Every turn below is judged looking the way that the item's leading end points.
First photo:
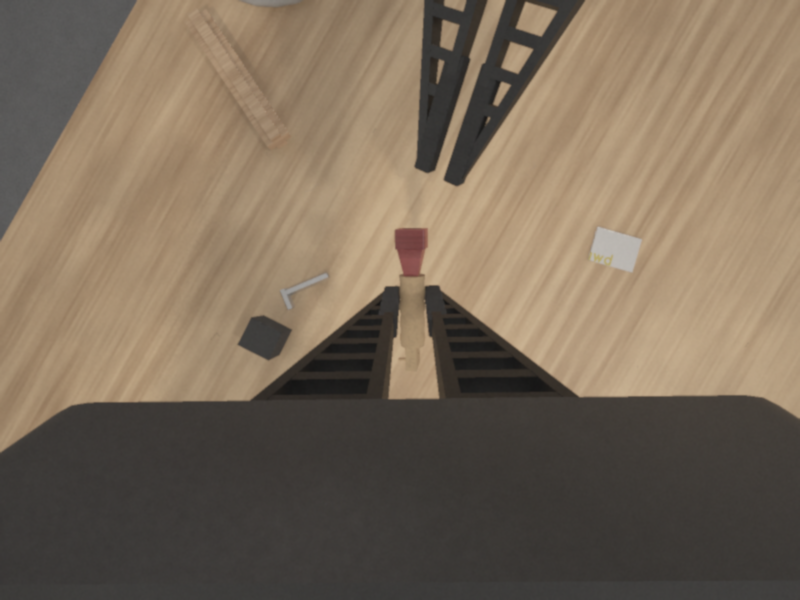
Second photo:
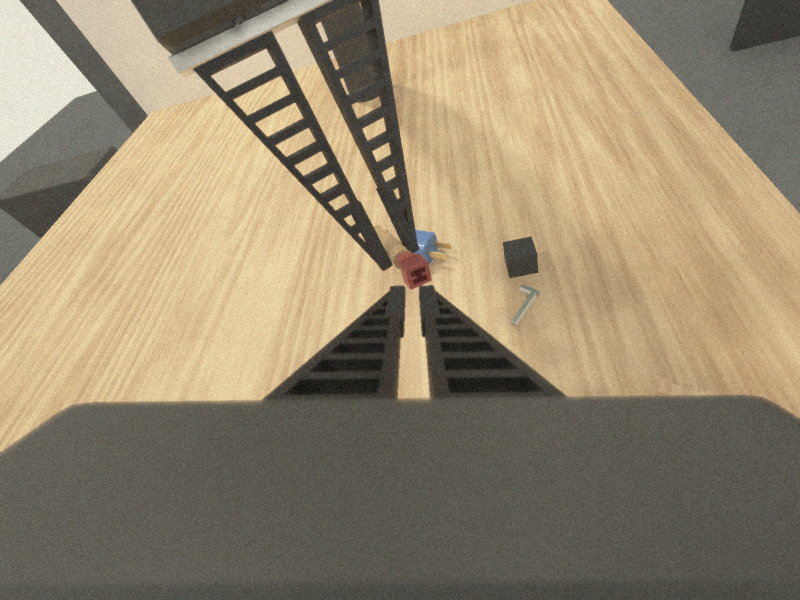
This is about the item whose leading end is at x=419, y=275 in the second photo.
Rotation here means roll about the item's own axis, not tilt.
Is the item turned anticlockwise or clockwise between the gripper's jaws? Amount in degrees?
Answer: Anticlockwise, 9°
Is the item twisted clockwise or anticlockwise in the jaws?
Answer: Anticlockwise
